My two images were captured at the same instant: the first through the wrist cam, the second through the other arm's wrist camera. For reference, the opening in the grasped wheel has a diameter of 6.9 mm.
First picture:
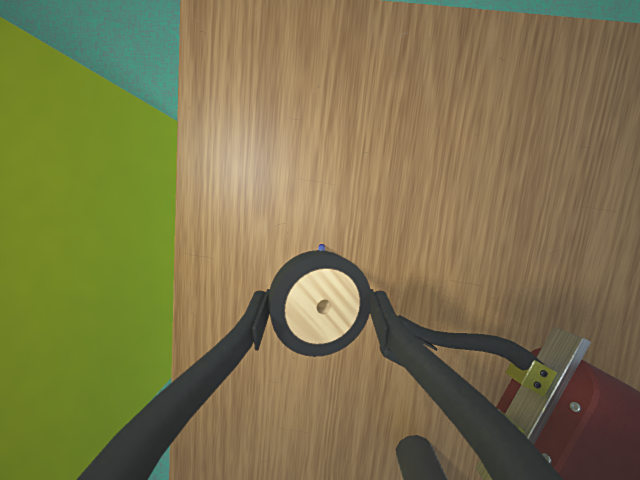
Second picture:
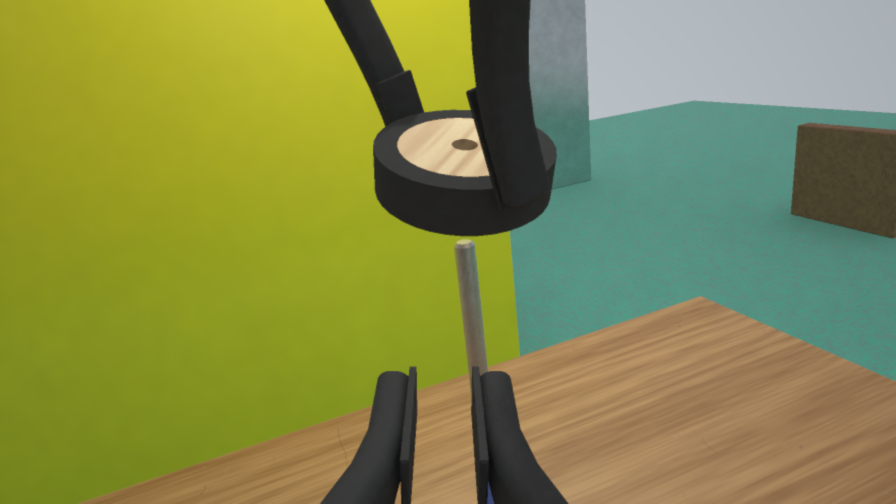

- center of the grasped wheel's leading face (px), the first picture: [316, 296]
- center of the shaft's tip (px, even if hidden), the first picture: [317, 289]
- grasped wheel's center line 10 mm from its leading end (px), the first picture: [321, 304]
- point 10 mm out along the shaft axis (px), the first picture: [316, 295]
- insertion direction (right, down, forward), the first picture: [0.02, -0.12, 0.99]
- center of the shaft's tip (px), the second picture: [463, 241]
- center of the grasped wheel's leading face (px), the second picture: [462, 189]
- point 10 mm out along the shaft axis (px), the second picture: [460, 207]
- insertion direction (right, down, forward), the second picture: [0.11, 0.94, 0.33]
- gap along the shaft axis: 15 mm
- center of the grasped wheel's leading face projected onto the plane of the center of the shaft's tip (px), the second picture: [467, 240]
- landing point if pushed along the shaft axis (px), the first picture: [317, 287]
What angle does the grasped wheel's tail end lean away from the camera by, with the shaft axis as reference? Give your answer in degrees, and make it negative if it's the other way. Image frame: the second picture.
-16
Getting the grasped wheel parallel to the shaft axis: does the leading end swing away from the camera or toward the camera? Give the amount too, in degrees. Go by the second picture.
toward, 16°
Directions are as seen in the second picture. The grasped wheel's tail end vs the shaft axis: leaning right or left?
right
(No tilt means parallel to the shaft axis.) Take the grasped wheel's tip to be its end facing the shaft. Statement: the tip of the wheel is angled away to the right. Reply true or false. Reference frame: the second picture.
false
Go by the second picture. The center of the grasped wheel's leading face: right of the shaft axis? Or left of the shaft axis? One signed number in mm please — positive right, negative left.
+1
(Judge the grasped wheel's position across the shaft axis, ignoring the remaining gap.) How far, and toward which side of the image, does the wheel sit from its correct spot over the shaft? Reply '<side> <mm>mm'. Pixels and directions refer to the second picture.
right 1mm
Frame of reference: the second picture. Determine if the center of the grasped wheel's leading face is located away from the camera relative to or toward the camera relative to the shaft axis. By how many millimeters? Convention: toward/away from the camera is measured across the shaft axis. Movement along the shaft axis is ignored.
away, 1 mm
